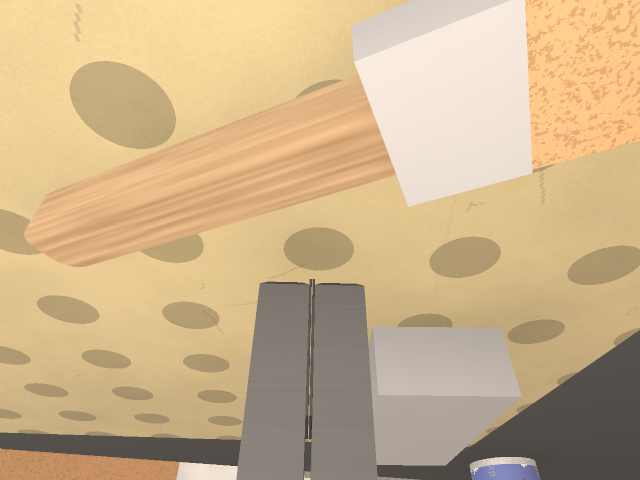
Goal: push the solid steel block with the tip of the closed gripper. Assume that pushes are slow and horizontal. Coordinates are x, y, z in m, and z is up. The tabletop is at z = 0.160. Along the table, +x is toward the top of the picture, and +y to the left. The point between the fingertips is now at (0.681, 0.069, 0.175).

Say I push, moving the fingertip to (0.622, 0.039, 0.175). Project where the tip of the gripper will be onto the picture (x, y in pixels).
(390, 375)

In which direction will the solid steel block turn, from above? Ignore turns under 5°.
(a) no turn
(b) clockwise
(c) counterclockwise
a

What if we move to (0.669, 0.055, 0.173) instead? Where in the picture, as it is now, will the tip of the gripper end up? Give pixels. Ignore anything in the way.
(355, 313)

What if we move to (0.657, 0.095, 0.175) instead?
(236, 334)

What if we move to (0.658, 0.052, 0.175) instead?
(363, 334)

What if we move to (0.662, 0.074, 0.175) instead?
(298, 328)

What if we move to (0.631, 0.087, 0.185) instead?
(265, 391)

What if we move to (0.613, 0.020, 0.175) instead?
(432, 384)
